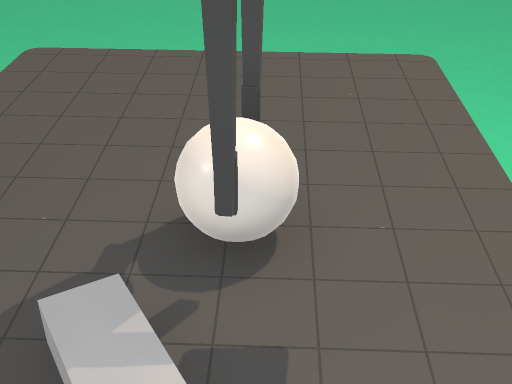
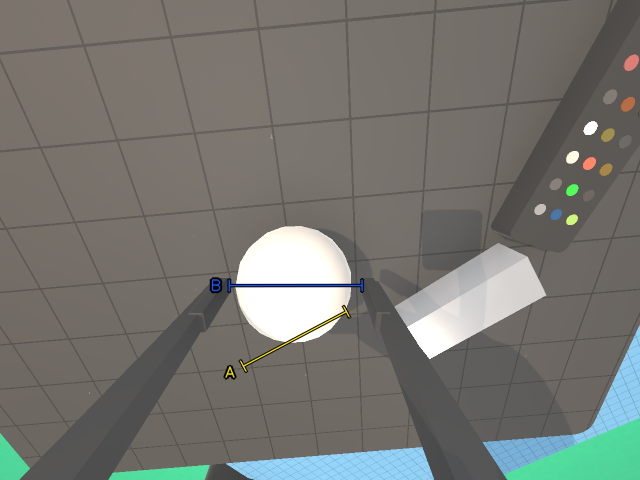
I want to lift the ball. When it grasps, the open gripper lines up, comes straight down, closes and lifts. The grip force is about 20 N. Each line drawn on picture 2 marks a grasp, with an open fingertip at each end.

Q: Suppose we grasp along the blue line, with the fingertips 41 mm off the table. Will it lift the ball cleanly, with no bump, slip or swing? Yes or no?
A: Yes
